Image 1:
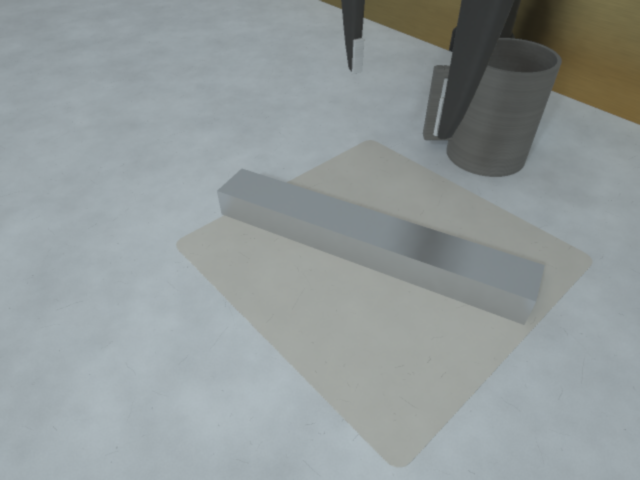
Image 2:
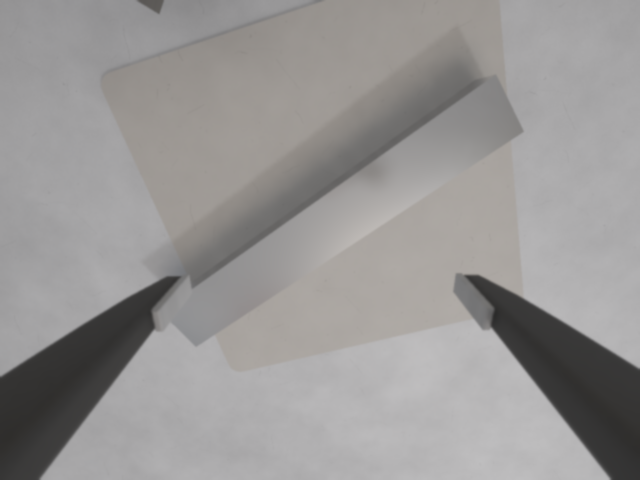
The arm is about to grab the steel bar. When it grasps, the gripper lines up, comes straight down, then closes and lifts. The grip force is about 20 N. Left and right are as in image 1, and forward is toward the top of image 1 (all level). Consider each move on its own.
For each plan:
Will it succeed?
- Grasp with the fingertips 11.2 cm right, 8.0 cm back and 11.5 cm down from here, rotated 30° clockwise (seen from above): No
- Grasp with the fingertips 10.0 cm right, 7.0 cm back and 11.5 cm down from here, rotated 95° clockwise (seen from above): No
